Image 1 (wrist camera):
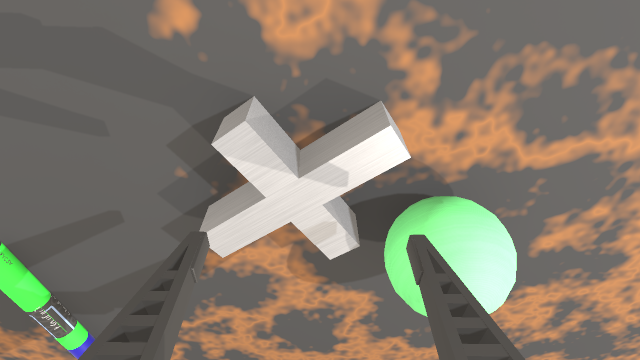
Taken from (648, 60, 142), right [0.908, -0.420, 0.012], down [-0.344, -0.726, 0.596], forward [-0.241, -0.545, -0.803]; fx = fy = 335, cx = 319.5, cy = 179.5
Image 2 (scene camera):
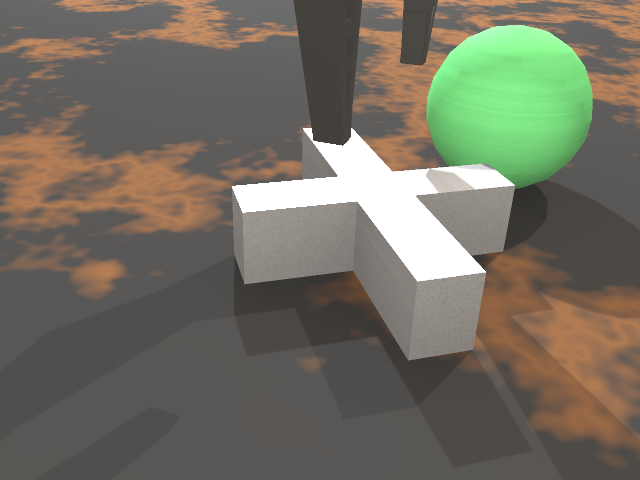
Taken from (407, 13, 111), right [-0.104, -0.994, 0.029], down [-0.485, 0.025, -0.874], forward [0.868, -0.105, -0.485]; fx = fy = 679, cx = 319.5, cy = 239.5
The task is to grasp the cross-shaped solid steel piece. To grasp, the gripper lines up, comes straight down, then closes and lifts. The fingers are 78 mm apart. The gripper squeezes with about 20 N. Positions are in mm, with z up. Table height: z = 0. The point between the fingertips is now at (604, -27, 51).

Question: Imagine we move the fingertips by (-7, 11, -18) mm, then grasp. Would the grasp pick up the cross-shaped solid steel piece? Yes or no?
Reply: No

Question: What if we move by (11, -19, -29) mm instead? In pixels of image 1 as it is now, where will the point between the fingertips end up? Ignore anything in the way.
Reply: (347, 213)

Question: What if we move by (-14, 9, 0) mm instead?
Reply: (266, 235)
